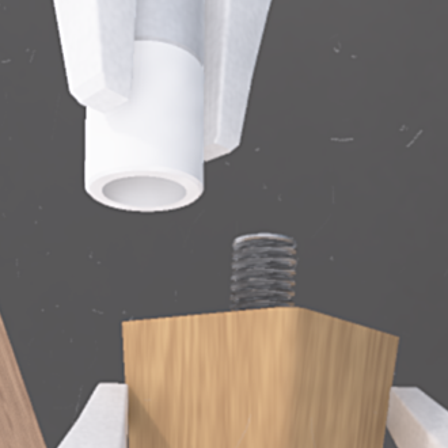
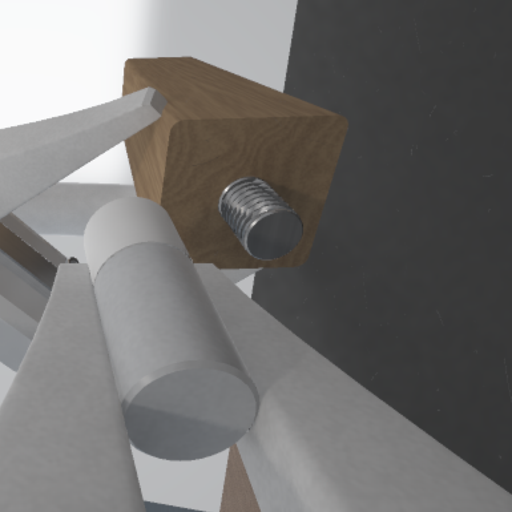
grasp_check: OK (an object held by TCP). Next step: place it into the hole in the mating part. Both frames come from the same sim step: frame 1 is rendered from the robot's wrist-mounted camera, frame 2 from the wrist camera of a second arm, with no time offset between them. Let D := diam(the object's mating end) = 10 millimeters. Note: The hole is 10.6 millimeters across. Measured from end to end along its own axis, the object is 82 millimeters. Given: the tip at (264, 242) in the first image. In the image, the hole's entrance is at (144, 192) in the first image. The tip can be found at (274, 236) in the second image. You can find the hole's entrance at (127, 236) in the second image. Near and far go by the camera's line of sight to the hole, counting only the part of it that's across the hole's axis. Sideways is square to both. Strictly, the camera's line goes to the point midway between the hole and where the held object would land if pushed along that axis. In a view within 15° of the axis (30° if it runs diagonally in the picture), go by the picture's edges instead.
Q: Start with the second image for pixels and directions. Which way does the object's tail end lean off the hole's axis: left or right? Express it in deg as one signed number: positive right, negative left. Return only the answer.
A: -1
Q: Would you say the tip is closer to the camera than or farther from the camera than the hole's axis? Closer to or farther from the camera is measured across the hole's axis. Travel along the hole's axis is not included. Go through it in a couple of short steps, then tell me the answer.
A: The second image: tip at (274, 236), hole at (127, 236)
The first image: tip at (264, 242), hole at (144, 192)
Let g be the gap along the axis, d the offset away from the second image's camera, and s the offset to the right in the second image
s ≈ 19.9 mm
In the second image it looks -7.7 mm out along the axis: 0.51 g - 0.84 d + 0.18 s = -7.7
In the first image it looks 6.8 mm out along the axis: 0.94 g - 0.08 d + 0.34 s = 6.8
Solving: g = 1.2 mm, d = 14.2 mm
Answer: farther
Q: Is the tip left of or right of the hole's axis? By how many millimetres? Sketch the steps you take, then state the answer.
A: Tip at (274, 236), hole at (127, 236)
Gap along the axis ≈ 1.3 mm
Pushed straight in, it lands at (277, 240)
Its miss has a component of 127.9 px right
Scale that way ≈ 6.42 px/mm
Offset = 127.9 / 6.42 = 19.9 mm
Answer: right, 19.9 mm
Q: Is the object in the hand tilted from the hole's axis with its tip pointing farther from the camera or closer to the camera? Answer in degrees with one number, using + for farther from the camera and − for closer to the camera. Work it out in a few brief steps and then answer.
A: Tip at (274, 236)
50 mm back along its center line: (188, 131)
If it were straight, that would be at (194, 137)
The difference has a component of 7.9 px closer to the camera
At about 3.8 px/mm, that's 7.9 / 3.8 = 2.1 mm
Its tail end leans asin(2.1 / 50) = 2° that way, so its tip points farther from the camera
Answer: 2
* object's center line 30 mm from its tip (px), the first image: (255, 438)
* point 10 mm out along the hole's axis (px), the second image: (118, 209)
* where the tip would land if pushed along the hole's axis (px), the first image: (264, 233)
